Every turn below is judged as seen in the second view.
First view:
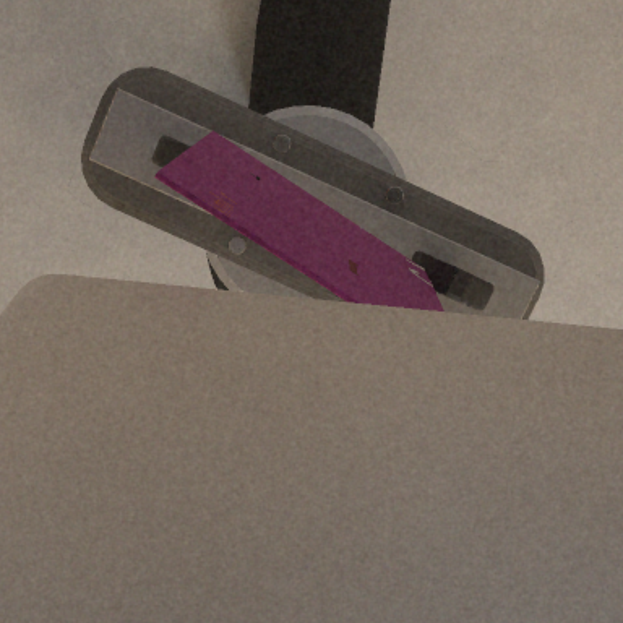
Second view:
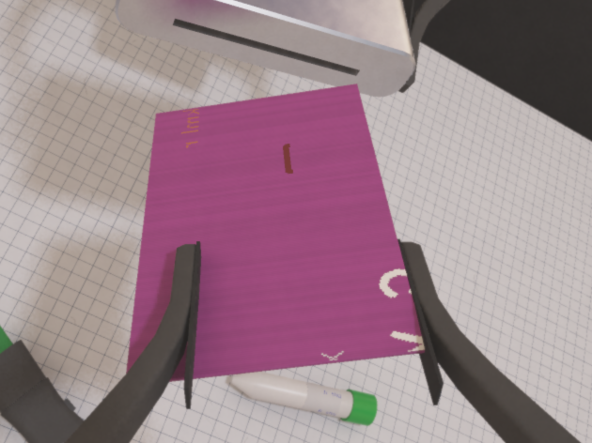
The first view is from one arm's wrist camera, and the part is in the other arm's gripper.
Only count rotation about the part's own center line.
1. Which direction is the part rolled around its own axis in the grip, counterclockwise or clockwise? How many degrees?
counterclockwise, 8°
